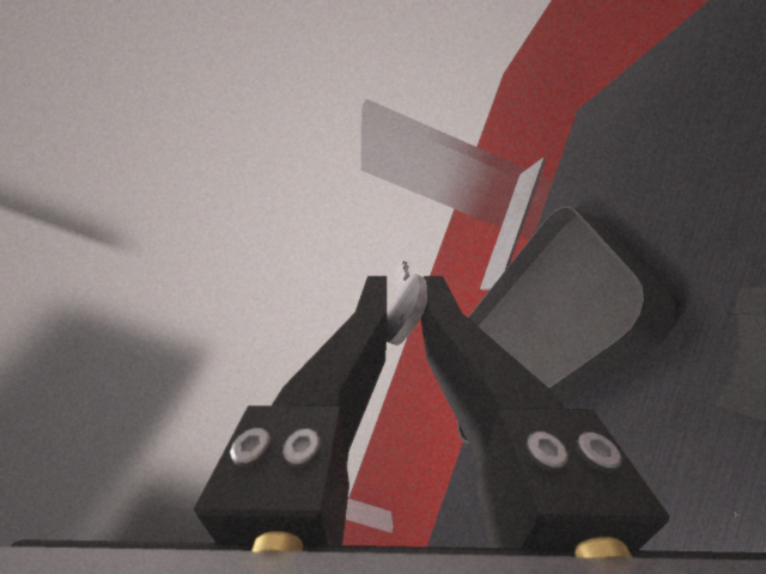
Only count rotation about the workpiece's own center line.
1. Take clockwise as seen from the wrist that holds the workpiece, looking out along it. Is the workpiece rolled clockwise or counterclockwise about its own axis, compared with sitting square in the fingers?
Clockwise

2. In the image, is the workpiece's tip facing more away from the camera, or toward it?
Away

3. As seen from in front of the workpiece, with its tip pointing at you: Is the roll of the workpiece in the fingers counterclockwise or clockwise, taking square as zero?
Counterclockwise

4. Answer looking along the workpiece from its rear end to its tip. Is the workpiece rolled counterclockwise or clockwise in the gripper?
Clockwise
